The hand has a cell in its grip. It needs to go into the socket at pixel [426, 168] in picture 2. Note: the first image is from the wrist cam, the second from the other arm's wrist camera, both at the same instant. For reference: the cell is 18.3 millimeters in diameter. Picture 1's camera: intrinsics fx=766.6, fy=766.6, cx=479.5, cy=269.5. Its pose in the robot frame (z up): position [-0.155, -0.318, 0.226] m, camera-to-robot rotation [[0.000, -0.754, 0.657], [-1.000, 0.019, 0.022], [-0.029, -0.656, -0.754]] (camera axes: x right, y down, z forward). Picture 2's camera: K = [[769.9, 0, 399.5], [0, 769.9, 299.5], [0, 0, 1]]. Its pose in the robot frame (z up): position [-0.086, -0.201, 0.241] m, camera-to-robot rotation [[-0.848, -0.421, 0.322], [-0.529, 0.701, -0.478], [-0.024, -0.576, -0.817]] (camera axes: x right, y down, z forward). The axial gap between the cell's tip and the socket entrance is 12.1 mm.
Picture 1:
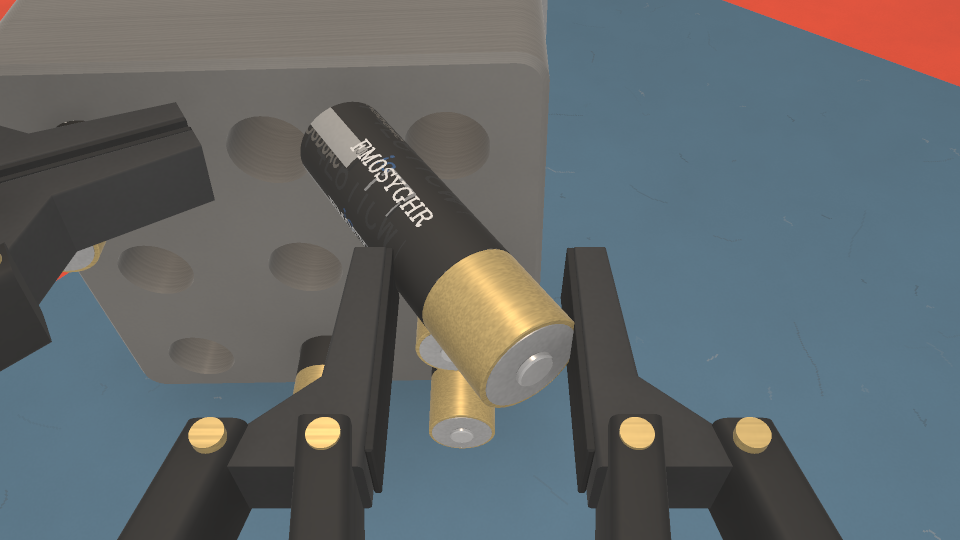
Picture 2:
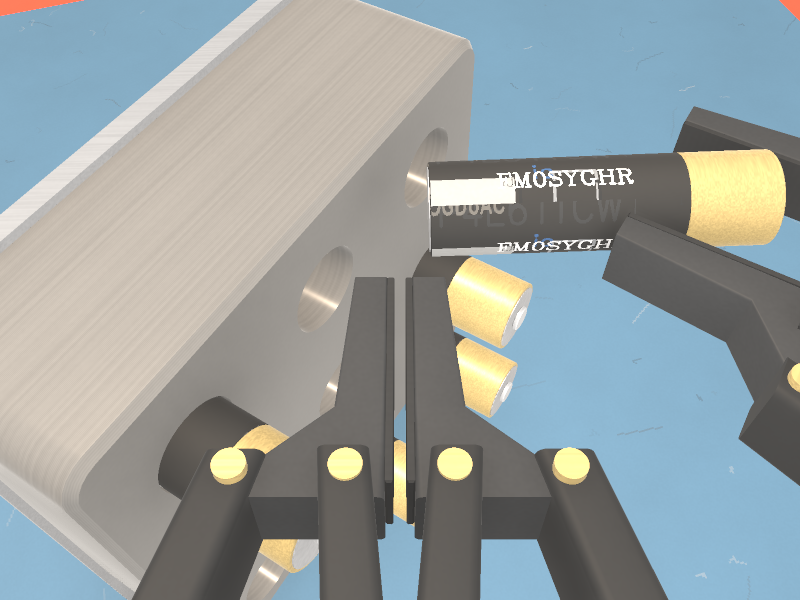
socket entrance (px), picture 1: (447, 147)
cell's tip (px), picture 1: (342, 141)
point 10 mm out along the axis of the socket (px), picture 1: (445, 177)
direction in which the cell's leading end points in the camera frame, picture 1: [-0.54, -0.62, 0.57]
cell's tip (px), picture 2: (428, 209)
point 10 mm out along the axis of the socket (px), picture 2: (465, 184)
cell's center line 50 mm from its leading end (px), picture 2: (686, 200)
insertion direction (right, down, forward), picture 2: [-0.85, -0.42, 0.32]
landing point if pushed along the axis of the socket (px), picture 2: (376, 186)
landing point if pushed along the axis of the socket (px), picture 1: (349, 104)
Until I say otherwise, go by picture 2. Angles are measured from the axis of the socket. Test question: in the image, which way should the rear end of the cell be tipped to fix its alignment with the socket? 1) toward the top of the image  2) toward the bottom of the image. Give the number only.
2
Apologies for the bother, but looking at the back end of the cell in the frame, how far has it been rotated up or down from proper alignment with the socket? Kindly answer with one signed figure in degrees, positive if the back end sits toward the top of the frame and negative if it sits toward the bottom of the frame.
+25°
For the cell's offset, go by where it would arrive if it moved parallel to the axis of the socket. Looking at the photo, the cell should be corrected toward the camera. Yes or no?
No
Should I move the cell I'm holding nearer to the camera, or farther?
I should move it farther.
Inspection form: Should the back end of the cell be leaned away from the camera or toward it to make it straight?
The back end should be leaned 22° toward the camera.
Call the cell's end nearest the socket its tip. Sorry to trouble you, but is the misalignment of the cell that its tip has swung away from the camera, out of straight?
No
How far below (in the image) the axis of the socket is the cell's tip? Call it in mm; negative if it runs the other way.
8
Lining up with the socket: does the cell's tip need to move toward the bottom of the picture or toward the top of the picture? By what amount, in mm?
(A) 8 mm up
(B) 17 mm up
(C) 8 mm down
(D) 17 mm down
A
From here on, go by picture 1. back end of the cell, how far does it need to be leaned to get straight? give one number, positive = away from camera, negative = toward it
+8°
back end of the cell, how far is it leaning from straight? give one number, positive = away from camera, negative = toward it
-8°
